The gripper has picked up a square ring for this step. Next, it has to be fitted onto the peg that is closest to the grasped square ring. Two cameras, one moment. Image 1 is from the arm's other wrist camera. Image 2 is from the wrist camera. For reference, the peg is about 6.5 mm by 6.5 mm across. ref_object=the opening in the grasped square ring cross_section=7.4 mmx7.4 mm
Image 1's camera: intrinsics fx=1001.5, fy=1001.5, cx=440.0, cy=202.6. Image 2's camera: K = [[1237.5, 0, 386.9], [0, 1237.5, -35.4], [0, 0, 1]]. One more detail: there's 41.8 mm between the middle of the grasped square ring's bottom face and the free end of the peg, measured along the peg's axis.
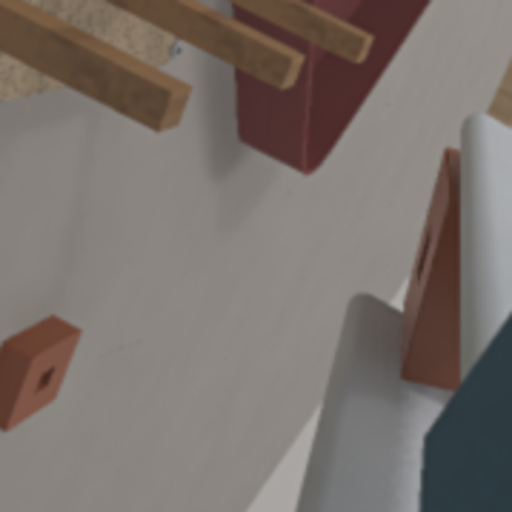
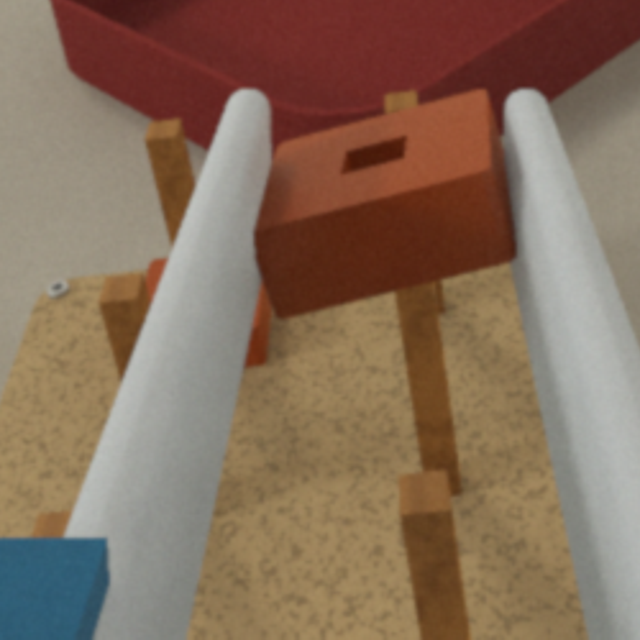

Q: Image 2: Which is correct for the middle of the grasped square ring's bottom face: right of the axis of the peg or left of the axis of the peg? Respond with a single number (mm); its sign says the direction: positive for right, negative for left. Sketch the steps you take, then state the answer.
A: Leading end at (400, 238), peg at (423, 492)
Gap along the axis ≈ 41.8 mm
Pushed straight on, it lands at (439, 499)
Its miss has a component of 15.0 px right
Scale that way ≈ 7.74 px/mm
Offset = 15.0 / 7.74 = 1.9 mm
So: +1.9

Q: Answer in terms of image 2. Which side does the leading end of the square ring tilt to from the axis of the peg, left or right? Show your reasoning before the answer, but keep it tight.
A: Leading end at (400, 238)
10 mm back along its center line: (375, 158)
If it were straight, that would be at (390, 165)
The difference has a component of 13.3 px left
At about 8.94 px/mm, that's 13.3 / 8.94 = 1.5 mm
Its tail end leans asin(1.5 / 10) = 9° that way, so its leading end points right
So: Right

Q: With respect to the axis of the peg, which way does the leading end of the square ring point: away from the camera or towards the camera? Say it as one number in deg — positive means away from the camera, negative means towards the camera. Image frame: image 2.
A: -14

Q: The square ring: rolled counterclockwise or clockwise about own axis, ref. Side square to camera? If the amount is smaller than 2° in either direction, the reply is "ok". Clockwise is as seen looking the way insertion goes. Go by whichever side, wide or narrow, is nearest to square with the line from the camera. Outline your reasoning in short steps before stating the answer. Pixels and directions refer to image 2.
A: Across its leading end, its midline runs from (290, 266) to (513, 209)
Square to the camera, that would run from (289, 275) to (511, 201)
So it's rolled about 10° clockwise
So: Clockwise

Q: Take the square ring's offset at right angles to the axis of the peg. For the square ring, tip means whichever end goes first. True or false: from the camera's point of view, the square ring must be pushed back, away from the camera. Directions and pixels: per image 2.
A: True
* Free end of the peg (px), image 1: (175, 109)
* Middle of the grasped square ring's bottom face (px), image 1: (423, 256)
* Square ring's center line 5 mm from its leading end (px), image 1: (458, 264)
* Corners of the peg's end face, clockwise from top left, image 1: (172, 92), (193, 86), (178, 125), (157, 132)
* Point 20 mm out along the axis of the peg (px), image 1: (296, 171)
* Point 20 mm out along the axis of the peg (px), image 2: (405, 375)
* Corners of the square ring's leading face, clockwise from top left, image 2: (304, 218), (509, 165), (519, 262), (273, 323)
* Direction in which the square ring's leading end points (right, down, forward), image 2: [0.29, 0.94, 0.19]
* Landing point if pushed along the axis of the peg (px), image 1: (166, 123)

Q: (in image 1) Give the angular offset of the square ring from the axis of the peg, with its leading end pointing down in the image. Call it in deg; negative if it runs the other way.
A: +14

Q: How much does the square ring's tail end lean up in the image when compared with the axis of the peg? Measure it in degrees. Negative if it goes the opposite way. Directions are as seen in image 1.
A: +14
